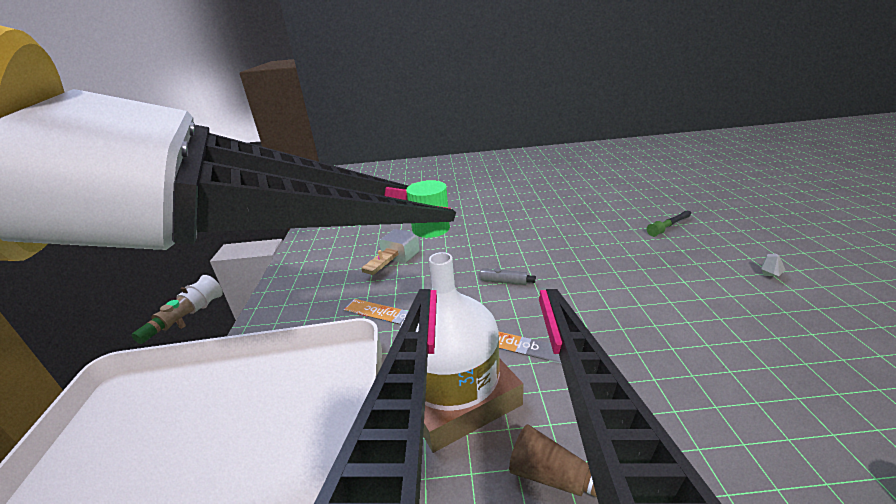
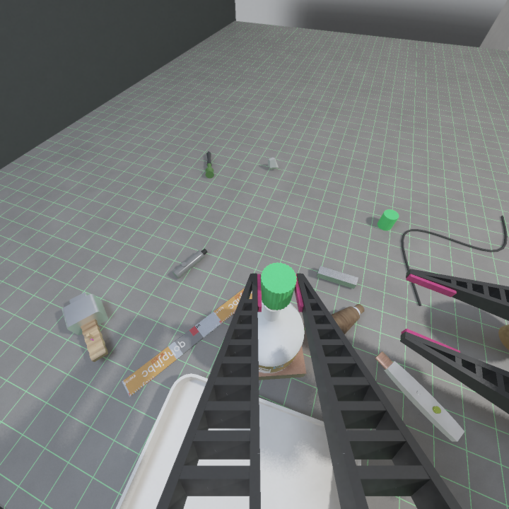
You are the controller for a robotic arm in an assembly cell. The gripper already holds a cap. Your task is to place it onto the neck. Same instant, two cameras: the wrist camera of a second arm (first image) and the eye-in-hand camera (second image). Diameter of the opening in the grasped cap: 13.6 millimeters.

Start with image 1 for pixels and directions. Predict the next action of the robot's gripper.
Move the cap 3.2 mm to the right and 1.8 mm further from the camera. Then guide it straight on.
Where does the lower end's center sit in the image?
[431, 228]
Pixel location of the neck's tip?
[440, 258]
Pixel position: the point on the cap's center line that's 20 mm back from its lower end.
[426, 192]
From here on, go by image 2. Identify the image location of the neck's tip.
[272, 302]
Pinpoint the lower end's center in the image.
[275, 295]
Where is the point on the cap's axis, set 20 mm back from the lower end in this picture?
[278, 279]
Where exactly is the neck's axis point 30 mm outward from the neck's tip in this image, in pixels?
[275, 281]
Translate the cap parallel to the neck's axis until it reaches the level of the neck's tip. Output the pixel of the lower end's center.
[273, 307]
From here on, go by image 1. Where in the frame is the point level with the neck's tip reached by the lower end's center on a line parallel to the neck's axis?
[434, 260]
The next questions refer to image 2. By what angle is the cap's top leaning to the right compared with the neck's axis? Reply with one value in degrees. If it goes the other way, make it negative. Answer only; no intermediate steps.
0
